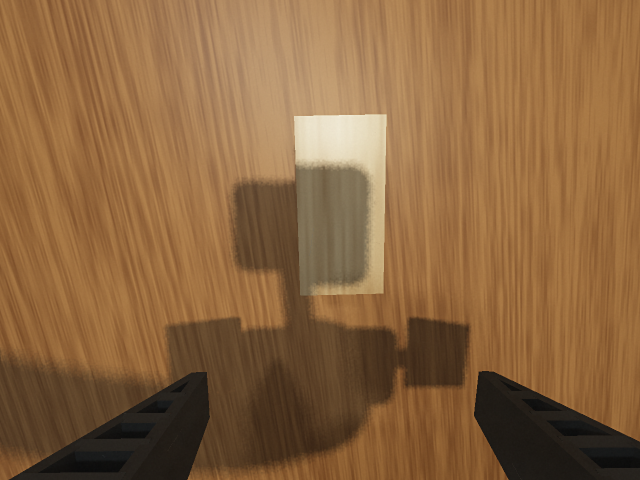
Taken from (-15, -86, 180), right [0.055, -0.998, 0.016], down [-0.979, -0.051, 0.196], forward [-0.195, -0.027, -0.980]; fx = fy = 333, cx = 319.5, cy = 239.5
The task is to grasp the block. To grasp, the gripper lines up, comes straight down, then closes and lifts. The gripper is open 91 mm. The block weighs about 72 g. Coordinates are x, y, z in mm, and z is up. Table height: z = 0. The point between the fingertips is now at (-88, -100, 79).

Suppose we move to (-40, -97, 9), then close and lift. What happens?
It's held firmly, and lifts cleanly.

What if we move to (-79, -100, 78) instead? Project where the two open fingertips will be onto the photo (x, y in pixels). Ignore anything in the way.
(209, 368) and (477, 367)

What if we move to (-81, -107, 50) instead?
(248, 334) and (463, 334)

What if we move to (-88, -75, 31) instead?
(188, 326) and (378, 326)

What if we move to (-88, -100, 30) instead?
(240, 328) and (428, 328)

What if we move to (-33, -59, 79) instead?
(70, 226) and (371, 227)

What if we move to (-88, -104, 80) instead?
(221, 397) and (491, 396)

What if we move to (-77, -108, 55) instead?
(247, 332) and (471, 331)

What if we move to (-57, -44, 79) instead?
(29, 300) and (318, 300)
